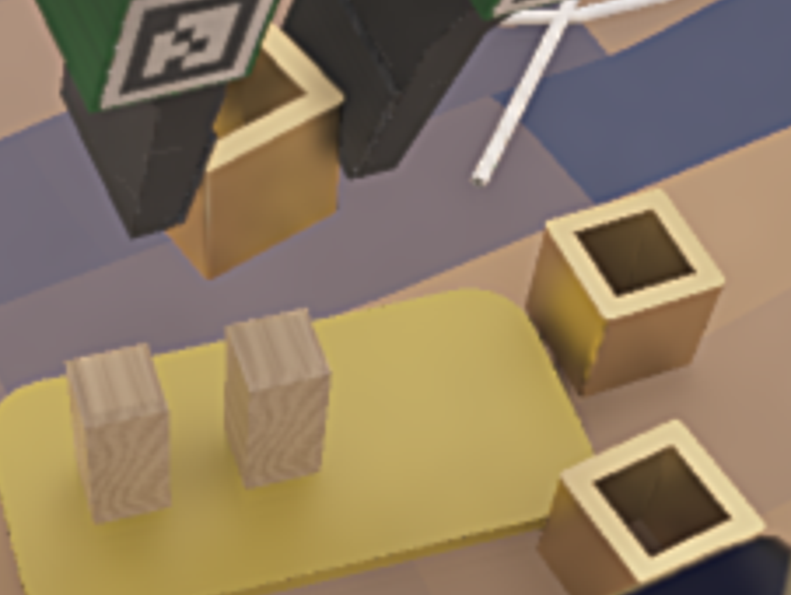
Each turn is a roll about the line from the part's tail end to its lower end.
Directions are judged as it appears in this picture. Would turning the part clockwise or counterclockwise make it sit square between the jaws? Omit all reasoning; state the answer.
clockwise
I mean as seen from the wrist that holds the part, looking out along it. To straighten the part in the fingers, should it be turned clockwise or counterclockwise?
clockwise
